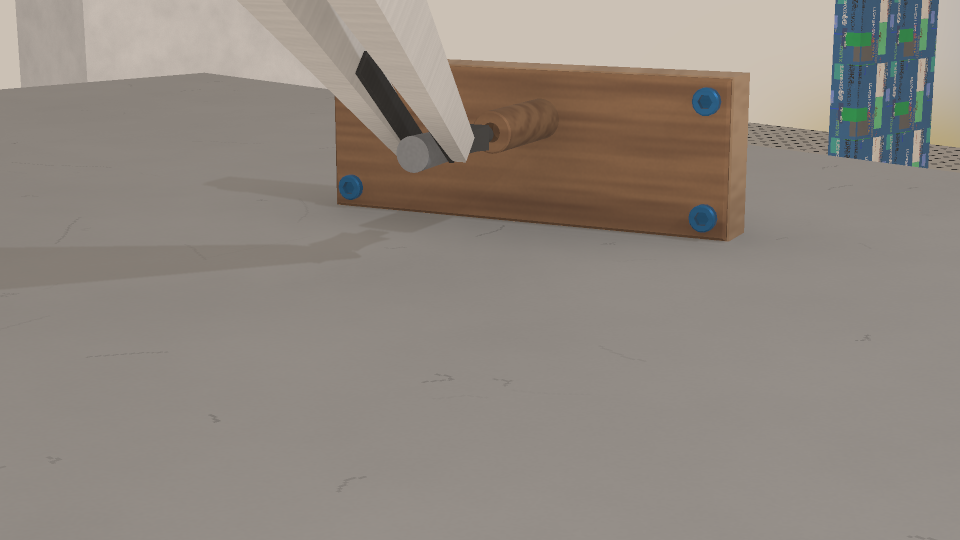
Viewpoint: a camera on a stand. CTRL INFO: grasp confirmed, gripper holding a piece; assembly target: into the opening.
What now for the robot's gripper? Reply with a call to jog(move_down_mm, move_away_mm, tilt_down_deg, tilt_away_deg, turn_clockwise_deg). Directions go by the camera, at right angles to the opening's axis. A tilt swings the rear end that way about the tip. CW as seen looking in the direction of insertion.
jog(0.0, 0.0, 0, 0, 0)
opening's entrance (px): (490, 132)
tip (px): (486, 133)
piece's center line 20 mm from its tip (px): (447, 144)
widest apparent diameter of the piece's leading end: 15 px
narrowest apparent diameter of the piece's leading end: 13 px
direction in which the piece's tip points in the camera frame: [0.46, -0.20, 0.87]
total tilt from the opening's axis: 0 degrees
